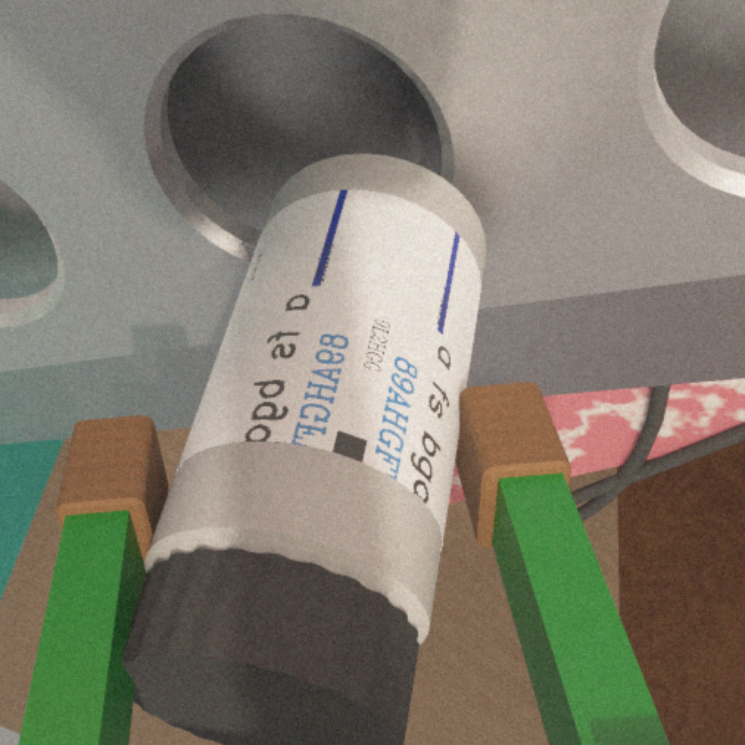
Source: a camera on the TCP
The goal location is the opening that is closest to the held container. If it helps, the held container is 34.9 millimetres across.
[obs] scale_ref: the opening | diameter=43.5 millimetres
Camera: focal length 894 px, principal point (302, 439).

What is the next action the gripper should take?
Swing the held container's rear end 2 degrees right, pivoting on its leading end. Shift the held container 14.8 mm left and 9.1 mm towards the camera. Then guide it straight in.
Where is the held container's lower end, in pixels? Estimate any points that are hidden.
(376, 237)
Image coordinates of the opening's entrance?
(296, 163)
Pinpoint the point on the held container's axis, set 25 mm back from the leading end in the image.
(346, 355)
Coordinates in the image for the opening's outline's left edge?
(156, 129)
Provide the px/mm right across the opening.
6.6
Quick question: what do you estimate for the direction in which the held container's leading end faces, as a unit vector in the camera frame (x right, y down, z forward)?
[0.22, -0.81, 0.55]
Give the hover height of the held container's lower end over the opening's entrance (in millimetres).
1.7
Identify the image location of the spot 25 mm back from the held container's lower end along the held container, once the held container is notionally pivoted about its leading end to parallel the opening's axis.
(353, 357)
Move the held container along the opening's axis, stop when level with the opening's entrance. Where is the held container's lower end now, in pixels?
(378, 230)
